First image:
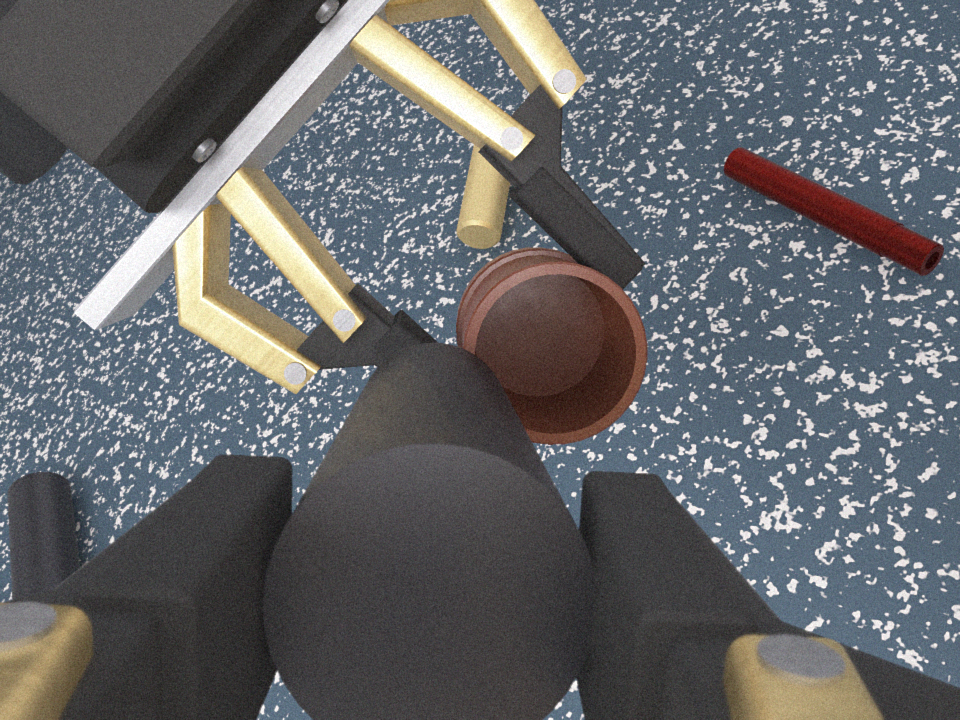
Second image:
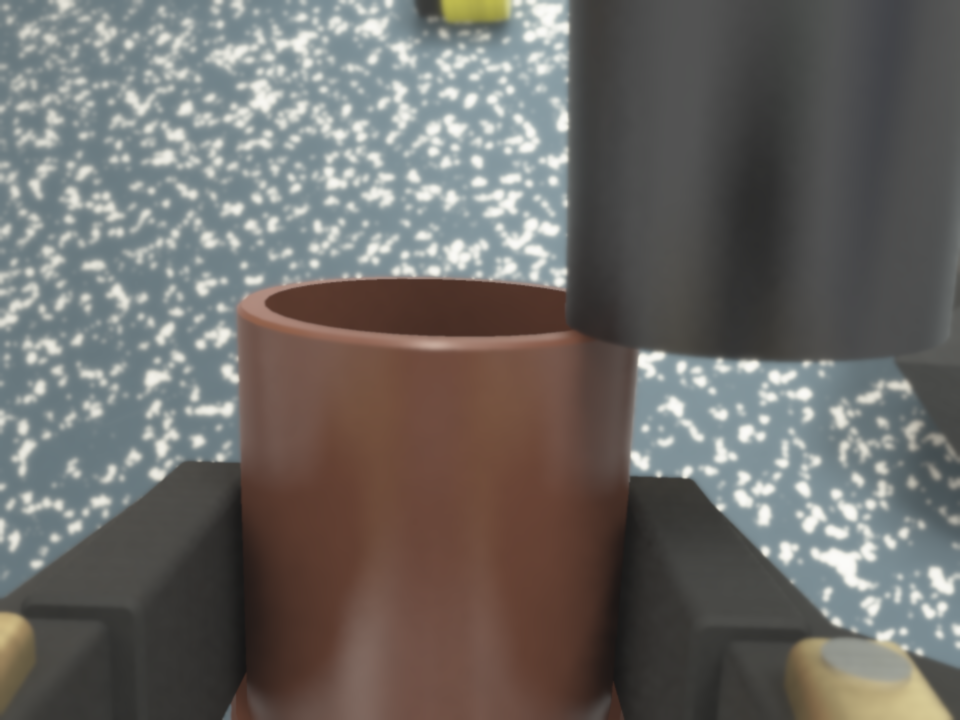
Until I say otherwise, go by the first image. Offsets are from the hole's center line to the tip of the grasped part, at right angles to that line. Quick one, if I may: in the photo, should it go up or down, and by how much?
Up, 11.6 mm

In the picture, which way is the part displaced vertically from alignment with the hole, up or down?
Down

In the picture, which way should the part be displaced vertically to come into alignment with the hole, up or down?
Up

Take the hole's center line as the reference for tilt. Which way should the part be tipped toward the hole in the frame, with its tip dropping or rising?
rising

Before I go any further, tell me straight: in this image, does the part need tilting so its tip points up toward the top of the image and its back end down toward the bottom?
Yes

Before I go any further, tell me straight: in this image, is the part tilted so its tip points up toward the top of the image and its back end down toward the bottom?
No

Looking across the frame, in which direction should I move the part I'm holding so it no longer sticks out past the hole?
To the right.

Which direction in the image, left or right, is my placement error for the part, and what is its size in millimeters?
Left, 23.1 mm

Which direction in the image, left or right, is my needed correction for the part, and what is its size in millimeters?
Right, 23.1 mm

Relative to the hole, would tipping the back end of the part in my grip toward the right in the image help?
No
